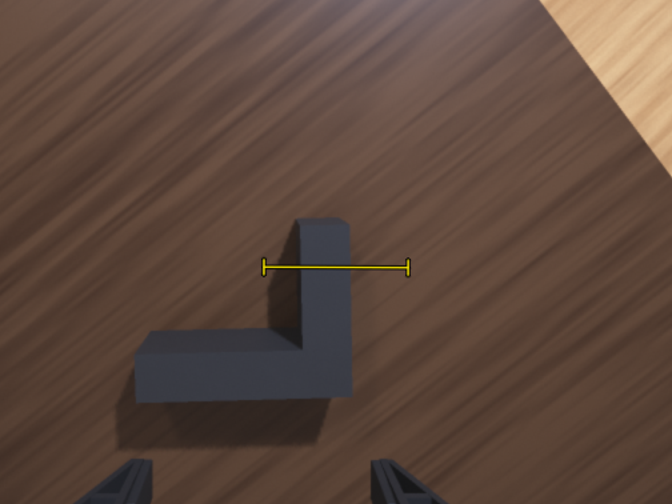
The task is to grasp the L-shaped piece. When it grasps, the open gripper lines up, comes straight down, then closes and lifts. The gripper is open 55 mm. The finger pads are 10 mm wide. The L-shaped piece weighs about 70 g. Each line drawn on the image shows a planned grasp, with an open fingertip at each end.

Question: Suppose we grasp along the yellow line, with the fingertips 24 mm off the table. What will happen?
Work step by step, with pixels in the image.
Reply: Open fingertips: (263, 266) and (408, 267)
Way in: clear.
The fingers overlap it by 11 mm from their tips.
Width at the pads: 17 mm
Once gripped, the pads press on it head-on.
Weight: about 70 g
Center of mass: (273, 331), 32 mm horizontally from the middle of where it's gripped
The pads can hold that.
Answer: It's held firmly, and lifts cleanly.
